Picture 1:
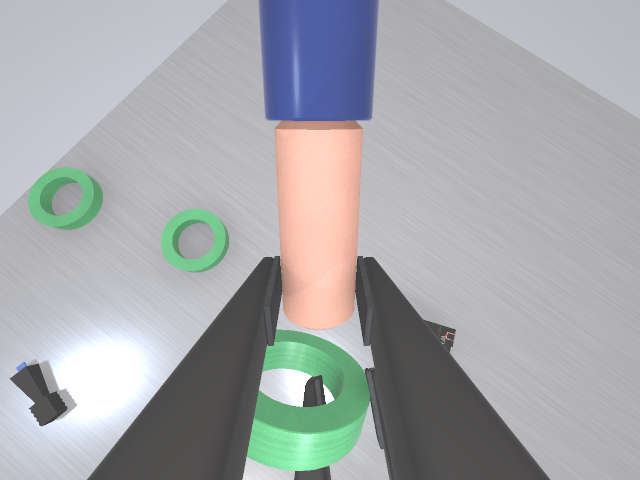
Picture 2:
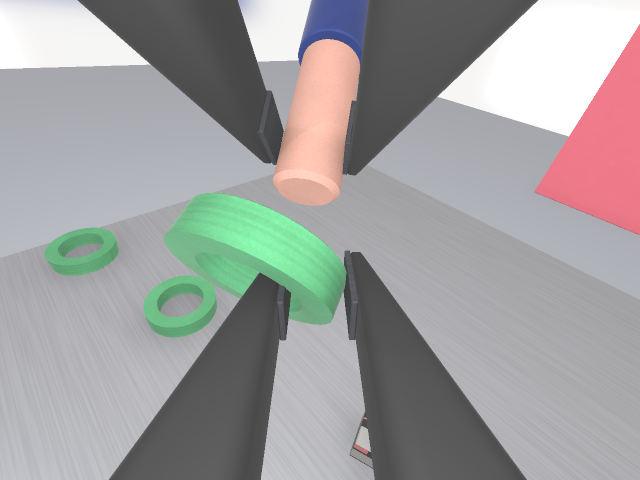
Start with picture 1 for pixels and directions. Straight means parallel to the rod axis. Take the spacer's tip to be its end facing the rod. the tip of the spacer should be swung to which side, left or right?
left
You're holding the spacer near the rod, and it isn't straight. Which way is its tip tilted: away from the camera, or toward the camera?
away
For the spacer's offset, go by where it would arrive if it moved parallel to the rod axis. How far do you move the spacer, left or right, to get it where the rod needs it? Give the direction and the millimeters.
8.0 mm right
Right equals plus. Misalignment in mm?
-8.0 mm
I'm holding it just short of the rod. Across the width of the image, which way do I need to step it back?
To the right.
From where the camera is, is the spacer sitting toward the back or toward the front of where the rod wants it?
front
